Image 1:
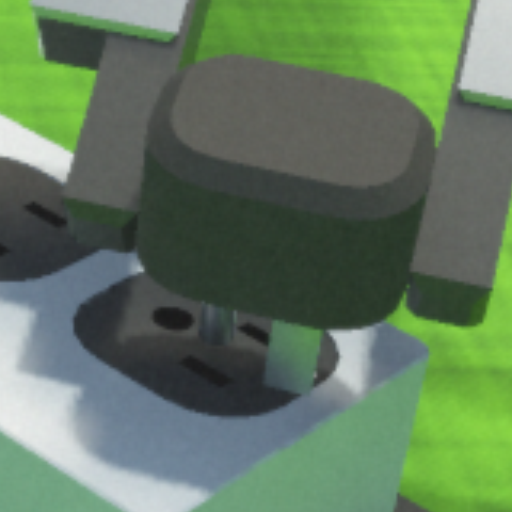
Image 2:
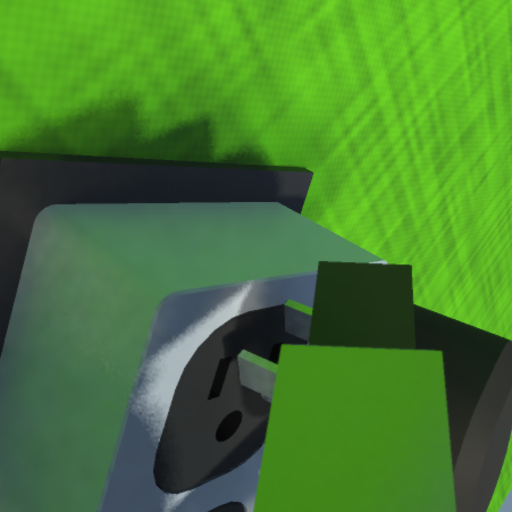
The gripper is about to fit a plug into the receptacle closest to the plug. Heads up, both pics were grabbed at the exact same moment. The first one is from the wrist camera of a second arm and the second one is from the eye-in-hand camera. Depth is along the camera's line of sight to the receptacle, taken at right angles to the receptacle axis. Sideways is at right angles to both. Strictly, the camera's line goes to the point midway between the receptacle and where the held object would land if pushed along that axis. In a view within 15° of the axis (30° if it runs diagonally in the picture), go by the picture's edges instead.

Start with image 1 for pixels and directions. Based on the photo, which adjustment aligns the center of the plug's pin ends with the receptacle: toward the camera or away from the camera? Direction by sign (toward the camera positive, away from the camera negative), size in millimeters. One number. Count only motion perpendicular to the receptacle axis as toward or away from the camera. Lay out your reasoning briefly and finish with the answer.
Image 1: tip at [258, 346], receptacle at [205, 337]
Image 2: tip at [265, 361], receptacle at [238, 396]
Let g be the gap along the axis, d the offset away from image 1's camera, and s the offset to the right in image 1
s ≈ 7.2 mm
In image 1 it looks 0.0 mm out along the axis: 0.84 g + 0.55 d - 0.01 s = 0.0
In image 2 it looks -6.9 mm across the axis (down is positive): 0.94 d - 0.35 s = -6.9
Solving: g = 3.1 mm, d = -4.7 mm
Final answer: -4.7
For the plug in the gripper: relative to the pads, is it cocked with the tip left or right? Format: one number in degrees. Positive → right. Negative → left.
-1
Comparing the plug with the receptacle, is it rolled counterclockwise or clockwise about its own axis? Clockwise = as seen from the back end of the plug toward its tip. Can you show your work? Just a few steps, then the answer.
Across its tip, its midline runs from [199, 332] to [319, 360]
Matched to the receptacle, that would run from [212, 314] to [307, 378]
So it's rolled about 27° counterclockwise
Final answer: counterclockwise
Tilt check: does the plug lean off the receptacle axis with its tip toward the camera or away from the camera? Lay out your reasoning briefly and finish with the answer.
Tip at [258, 346]
30 mm back along its center line: [285, 178]
If it were straight, that would be at [294, 151]
The difference has a component of 23.3 px toward the camera
At about 3.8 px/mm, that's 23.3 / 3.8 = 6.1 mm
Its back end leans asin(6.1 / 30) = 12° that way, so its tip points away from the camera
Final answer: away
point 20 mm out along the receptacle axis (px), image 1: [226, 212]
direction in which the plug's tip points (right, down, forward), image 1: [-0.02, 0.75, 0.66]
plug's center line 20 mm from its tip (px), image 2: [372, 409]
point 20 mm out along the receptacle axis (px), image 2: [325, 464]
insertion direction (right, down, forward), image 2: [-0.77, -0.36, 0.53]
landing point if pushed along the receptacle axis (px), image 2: [252, 351]
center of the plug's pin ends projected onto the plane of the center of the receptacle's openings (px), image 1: [255, 365]
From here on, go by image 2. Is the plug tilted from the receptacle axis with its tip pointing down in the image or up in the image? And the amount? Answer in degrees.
10° down
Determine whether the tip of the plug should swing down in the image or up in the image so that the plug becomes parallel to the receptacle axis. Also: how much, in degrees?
10° up
